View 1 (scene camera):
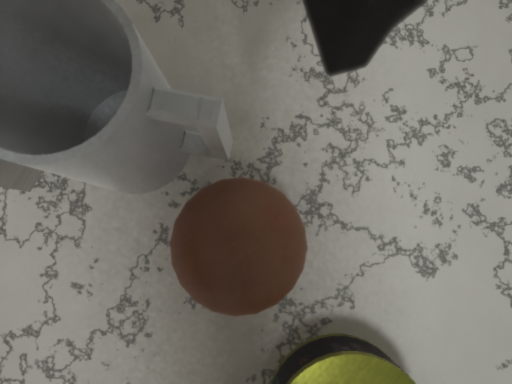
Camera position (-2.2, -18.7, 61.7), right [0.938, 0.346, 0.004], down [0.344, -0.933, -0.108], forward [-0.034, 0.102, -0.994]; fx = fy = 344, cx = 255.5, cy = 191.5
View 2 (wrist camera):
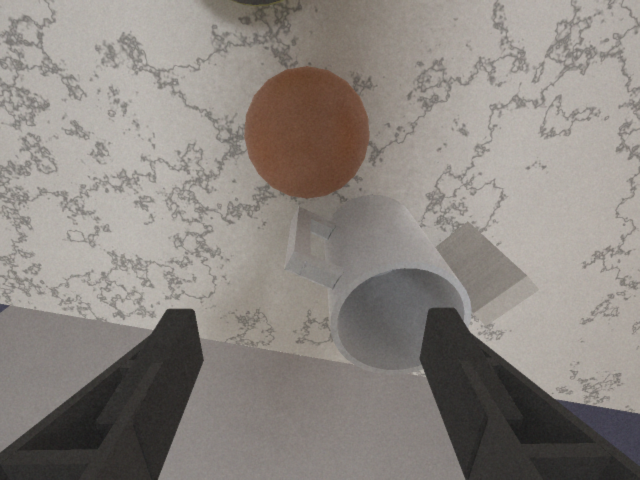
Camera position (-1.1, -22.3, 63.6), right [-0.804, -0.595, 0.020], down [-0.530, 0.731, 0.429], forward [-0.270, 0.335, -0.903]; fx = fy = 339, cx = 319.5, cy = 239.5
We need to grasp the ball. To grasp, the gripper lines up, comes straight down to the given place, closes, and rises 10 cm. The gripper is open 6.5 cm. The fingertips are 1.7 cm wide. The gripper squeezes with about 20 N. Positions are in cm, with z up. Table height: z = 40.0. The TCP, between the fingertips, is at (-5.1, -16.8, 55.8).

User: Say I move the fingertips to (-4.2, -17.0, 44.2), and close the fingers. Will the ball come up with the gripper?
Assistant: No.

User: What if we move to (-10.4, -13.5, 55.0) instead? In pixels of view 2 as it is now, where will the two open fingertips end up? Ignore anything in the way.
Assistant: (288, 438) and (455, 436)

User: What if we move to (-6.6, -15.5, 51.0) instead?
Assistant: (249, 295) and (394, 295)

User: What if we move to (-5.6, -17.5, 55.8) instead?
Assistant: (229, 328) and (453, 327)

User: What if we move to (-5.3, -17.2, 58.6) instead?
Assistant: (180, 416) and (479, 413)
